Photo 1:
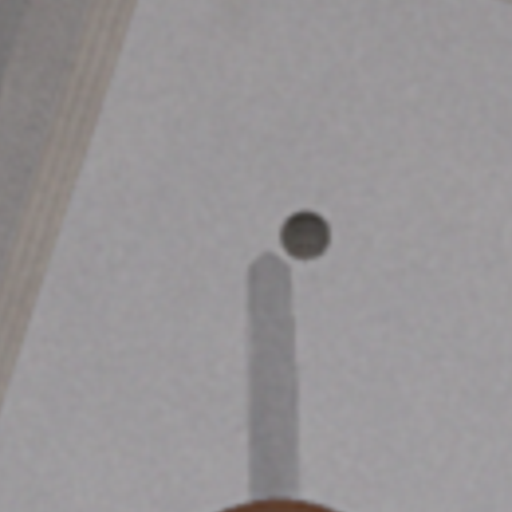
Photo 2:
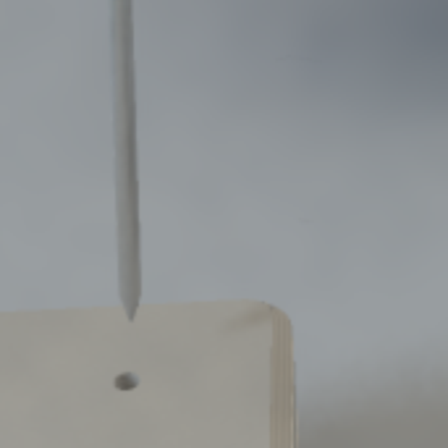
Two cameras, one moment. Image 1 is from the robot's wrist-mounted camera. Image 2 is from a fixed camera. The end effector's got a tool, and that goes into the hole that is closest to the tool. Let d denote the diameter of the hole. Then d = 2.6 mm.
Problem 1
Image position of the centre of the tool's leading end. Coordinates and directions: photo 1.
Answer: (268, 253)

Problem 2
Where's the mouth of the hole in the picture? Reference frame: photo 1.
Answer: (305, 236)

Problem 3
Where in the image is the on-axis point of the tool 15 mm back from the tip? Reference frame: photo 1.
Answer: (271, 371)

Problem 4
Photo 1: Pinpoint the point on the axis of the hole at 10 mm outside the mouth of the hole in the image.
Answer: (312, 318)

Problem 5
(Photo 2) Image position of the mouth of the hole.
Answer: (126, 381)

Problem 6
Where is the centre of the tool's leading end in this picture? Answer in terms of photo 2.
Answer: (131, 321)

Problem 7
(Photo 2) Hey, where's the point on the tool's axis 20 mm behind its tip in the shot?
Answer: (125, 149)

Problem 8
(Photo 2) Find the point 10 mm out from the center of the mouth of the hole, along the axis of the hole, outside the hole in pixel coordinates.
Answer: (119, 300)

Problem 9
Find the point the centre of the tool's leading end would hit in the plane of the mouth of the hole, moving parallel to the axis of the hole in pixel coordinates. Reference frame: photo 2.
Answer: (135, 365)

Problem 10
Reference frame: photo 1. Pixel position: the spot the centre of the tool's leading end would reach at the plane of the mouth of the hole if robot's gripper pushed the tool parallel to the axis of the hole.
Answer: (265, 209)

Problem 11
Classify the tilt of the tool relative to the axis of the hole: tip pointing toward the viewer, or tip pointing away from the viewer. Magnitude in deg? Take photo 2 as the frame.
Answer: Toward, 1 deg

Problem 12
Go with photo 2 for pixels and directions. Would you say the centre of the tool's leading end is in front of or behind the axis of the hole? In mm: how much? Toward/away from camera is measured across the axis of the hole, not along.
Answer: Behind, 2.2 mm

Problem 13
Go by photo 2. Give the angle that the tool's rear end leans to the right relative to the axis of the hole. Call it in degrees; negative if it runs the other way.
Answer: +2

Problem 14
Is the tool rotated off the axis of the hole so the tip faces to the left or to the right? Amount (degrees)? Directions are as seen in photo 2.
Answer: Left, 2 deg

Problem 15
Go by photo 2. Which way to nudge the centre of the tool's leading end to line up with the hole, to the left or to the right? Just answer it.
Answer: Left

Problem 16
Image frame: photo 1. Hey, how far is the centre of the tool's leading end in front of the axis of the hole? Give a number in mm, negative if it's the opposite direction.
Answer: +1.6

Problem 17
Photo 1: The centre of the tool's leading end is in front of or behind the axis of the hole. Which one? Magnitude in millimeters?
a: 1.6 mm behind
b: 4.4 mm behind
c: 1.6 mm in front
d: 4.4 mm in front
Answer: c
